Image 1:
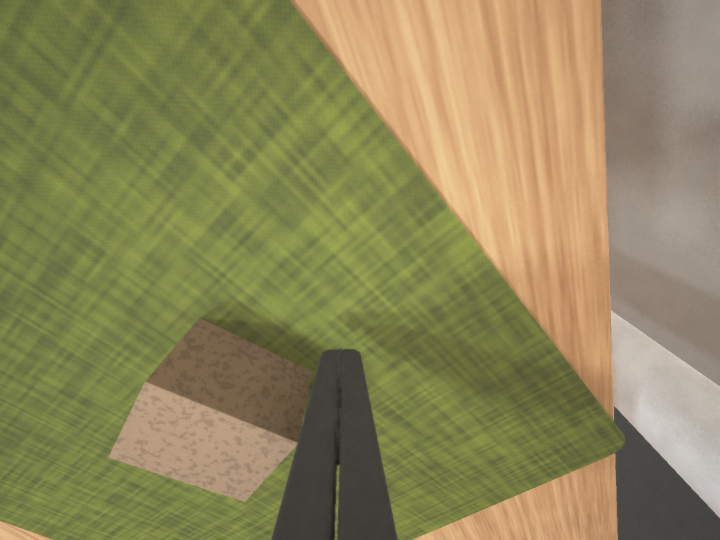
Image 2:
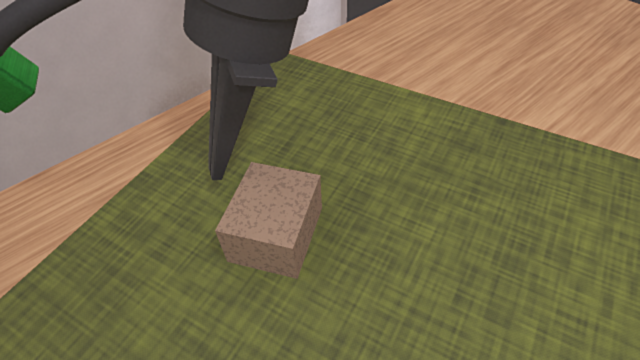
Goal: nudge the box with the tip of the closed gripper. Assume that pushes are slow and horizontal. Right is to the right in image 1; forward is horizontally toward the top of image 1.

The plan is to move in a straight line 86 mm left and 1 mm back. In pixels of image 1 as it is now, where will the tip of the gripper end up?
(142, 355)

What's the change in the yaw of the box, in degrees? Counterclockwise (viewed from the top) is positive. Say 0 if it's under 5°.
29

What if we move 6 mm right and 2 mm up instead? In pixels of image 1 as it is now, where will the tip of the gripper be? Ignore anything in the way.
(354, 356)
